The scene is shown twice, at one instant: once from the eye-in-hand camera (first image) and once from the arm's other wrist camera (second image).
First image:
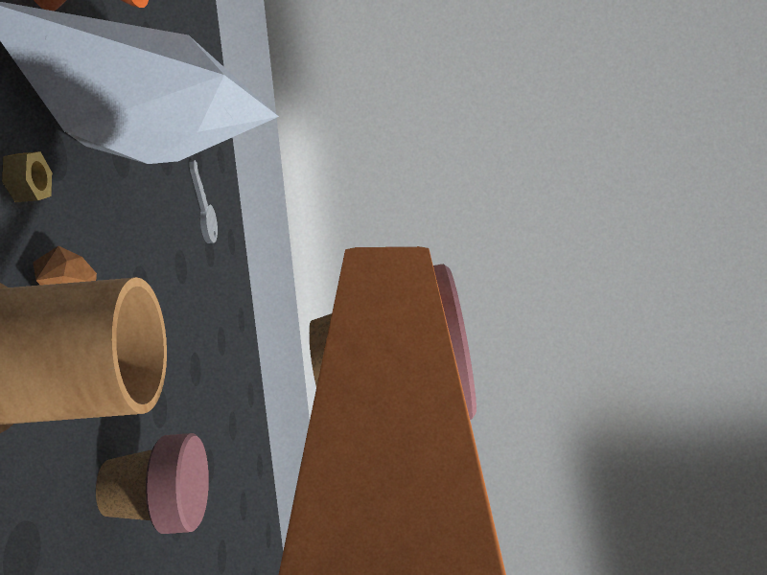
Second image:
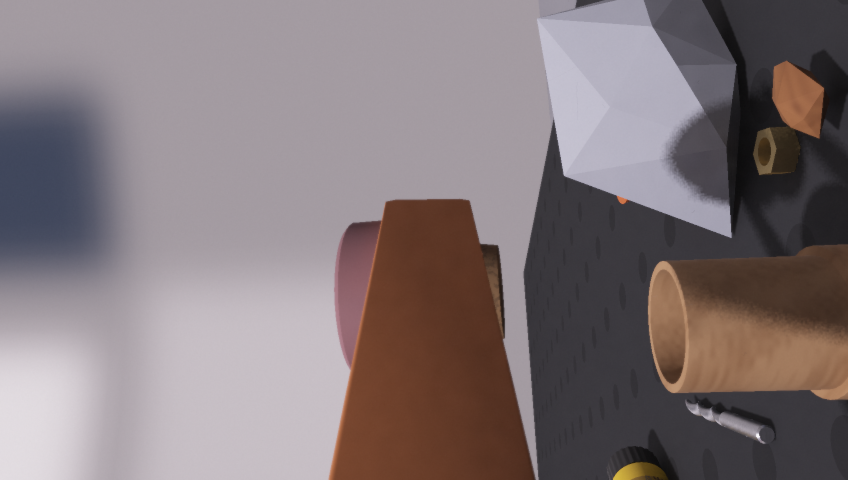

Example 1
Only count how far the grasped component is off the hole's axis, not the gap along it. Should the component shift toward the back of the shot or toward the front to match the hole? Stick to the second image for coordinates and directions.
Toward the back
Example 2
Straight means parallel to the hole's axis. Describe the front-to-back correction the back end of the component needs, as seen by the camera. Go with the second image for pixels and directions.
Leaning toward the camera
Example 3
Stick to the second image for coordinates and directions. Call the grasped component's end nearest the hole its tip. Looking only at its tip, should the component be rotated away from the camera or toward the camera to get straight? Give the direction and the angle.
Away from the camera, 5°
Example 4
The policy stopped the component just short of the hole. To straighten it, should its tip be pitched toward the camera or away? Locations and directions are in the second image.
Its tip should be pitched away from the camera.
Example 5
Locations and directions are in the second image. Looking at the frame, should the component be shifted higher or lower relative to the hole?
Lower
